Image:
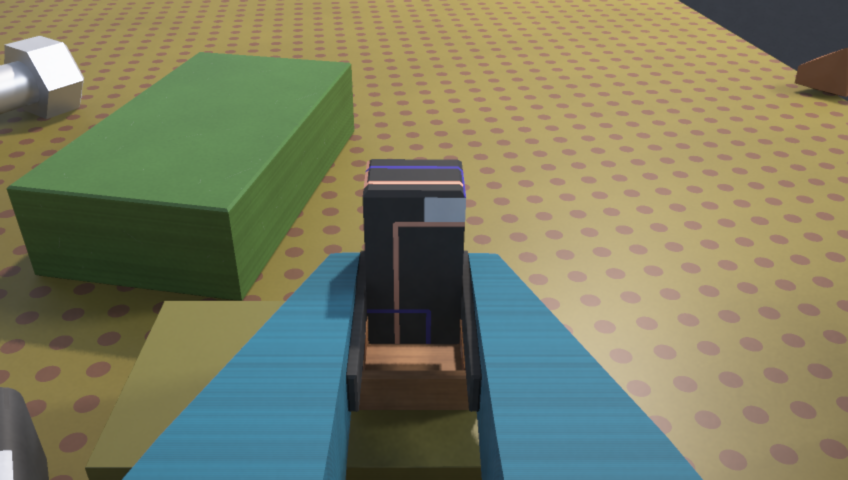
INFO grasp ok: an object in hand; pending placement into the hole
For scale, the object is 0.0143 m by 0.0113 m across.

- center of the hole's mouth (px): x=413, y=337
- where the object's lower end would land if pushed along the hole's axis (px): x=414, y=334

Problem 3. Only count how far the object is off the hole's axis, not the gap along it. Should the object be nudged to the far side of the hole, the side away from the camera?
No
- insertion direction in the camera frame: [-0.01, 0.85, 0.53]
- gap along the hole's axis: 2.0 mm
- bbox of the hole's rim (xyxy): [362, 312, 464, 364]
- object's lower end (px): x=414, y=325
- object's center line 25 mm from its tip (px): x=414, y=190

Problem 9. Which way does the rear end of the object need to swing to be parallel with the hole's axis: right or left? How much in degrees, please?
0°

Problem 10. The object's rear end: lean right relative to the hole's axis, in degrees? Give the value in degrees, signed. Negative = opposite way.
0
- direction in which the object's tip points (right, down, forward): [-0.01, 0.85, 0.53]
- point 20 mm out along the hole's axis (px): x=413, y=234
